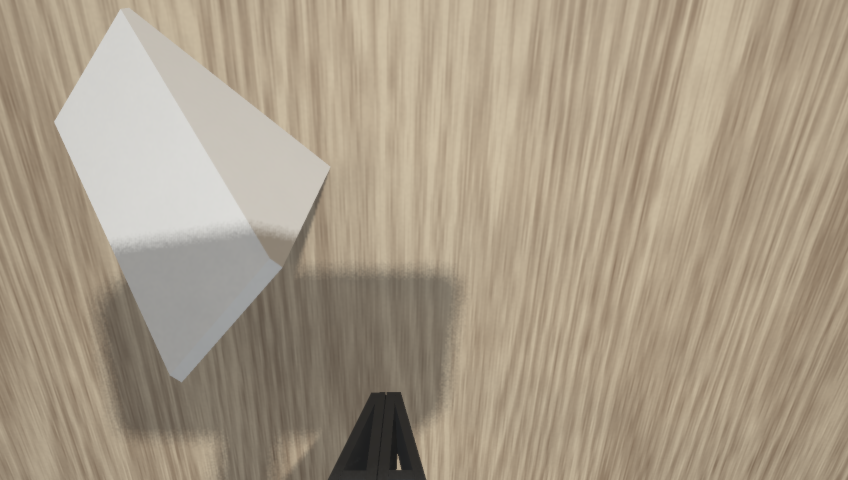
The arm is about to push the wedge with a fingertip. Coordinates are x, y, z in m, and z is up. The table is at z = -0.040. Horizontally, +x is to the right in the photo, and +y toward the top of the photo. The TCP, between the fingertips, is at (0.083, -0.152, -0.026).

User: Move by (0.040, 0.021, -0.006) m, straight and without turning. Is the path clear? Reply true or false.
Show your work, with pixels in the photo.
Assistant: Path of the gripper's tip: (387, 417) to (581, 321)
Height above the table: 0.014 m to 0.009 m
Nothing is in the way.
Answer: true
